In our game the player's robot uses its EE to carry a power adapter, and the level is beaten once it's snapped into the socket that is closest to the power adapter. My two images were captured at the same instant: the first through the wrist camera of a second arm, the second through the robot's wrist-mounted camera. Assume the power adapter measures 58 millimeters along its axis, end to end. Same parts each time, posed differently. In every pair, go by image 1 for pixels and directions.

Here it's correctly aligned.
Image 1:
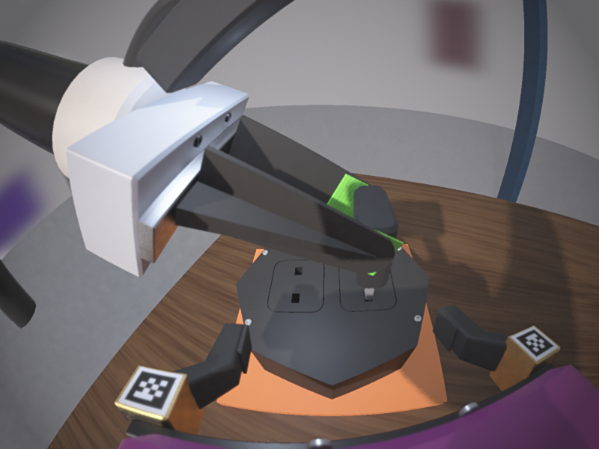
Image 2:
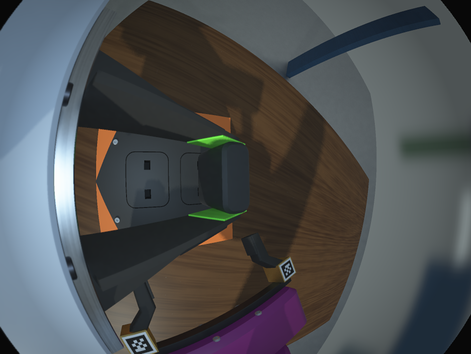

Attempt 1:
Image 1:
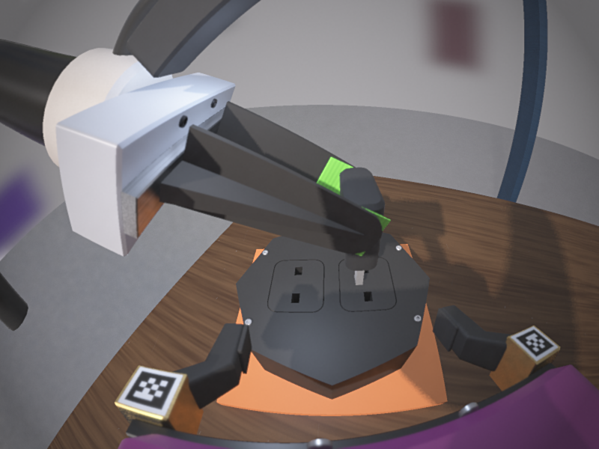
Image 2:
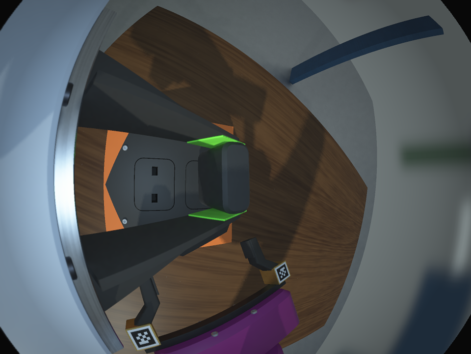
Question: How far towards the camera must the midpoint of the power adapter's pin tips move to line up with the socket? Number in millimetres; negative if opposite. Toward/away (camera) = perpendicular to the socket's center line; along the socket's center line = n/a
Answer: 4.5
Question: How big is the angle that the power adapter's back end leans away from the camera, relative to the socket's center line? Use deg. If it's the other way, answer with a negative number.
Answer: 0
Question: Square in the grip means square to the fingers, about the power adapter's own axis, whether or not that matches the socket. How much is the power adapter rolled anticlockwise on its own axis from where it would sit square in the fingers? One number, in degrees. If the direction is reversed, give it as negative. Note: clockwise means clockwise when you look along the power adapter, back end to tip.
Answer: 0
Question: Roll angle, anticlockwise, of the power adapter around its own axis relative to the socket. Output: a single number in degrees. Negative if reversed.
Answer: 2
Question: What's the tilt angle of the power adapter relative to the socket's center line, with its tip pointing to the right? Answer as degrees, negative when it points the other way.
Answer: 0
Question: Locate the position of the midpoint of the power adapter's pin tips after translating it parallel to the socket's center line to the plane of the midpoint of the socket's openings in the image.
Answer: x=355, y=275
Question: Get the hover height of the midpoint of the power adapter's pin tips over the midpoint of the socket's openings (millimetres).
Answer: 8.1

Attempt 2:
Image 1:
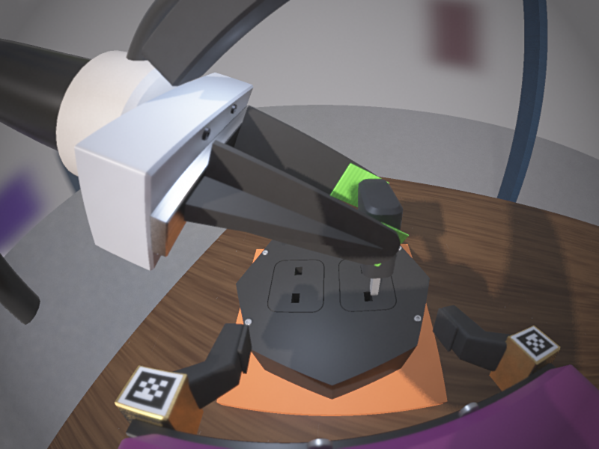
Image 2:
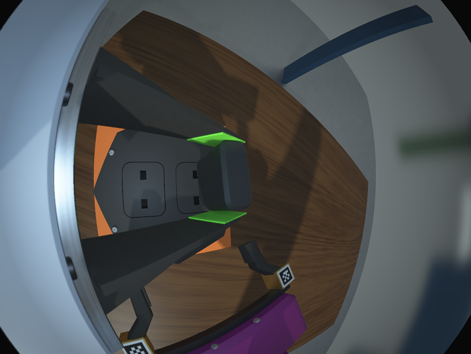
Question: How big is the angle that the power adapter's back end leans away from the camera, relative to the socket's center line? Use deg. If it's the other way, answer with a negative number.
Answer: 7
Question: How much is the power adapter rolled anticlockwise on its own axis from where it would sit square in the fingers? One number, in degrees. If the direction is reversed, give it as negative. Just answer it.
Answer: 0
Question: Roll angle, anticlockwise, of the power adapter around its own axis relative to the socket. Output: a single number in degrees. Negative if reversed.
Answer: 0
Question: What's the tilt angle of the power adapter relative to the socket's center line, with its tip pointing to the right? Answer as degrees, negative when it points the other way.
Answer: 1
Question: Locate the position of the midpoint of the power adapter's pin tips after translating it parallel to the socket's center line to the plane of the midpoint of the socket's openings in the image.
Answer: x=370, y=281
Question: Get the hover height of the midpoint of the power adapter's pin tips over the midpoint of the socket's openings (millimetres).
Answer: 3.0

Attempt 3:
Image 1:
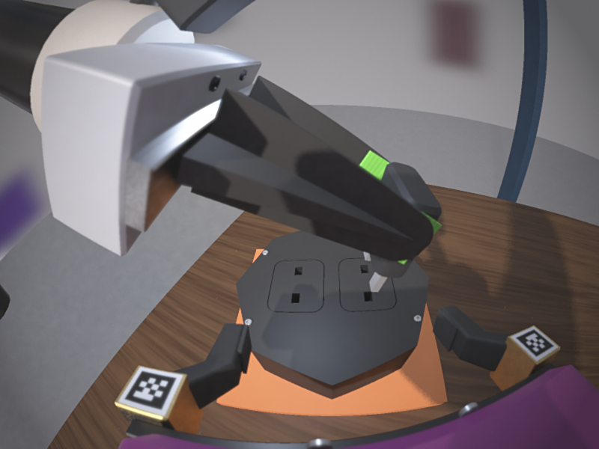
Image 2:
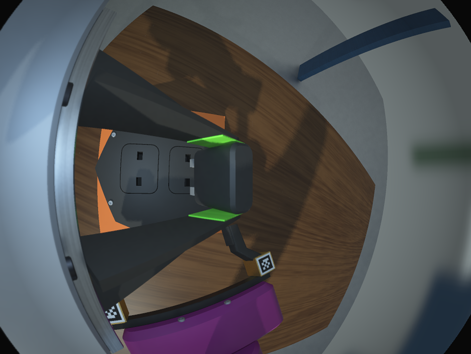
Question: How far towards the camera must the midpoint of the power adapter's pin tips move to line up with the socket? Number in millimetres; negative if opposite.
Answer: -6.1
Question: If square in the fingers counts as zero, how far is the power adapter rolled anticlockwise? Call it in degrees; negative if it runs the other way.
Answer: 0
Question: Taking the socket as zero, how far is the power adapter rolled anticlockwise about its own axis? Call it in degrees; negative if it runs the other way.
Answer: 2
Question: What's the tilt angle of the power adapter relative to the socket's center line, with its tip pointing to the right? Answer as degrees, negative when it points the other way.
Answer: -15
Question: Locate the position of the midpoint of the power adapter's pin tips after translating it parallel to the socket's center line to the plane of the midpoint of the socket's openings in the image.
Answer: x=367, y=290
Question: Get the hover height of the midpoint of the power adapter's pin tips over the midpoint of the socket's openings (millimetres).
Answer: 17.5

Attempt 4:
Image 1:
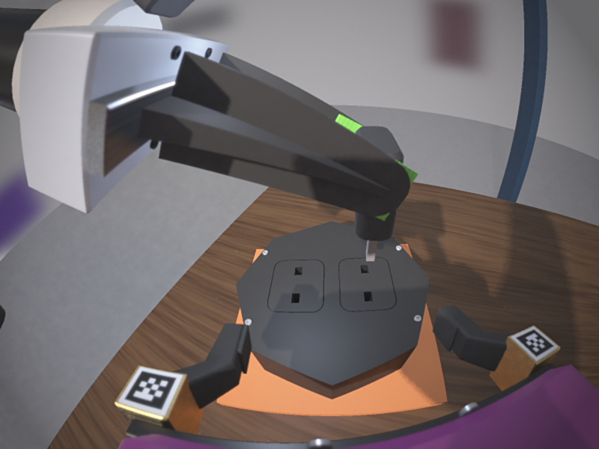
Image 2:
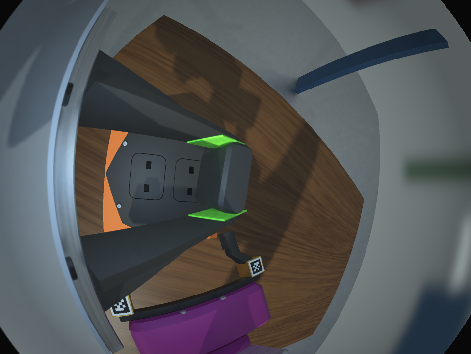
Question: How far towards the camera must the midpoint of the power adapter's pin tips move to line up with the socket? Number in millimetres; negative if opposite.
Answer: 1.7
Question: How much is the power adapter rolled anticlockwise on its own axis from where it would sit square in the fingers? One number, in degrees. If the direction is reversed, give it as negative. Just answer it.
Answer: -11
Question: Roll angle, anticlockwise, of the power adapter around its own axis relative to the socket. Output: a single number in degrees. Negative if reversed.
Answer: -5
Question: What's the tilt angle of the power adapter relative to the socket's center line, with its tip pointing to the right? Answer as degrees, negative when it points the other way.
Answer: -1
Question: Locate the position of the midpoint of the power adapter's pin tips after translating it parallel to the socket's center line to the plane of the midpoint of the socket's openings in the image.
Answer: x=364, y=279
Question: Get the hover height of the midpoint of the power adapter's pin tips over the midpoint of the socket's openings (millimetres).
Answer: 32.0
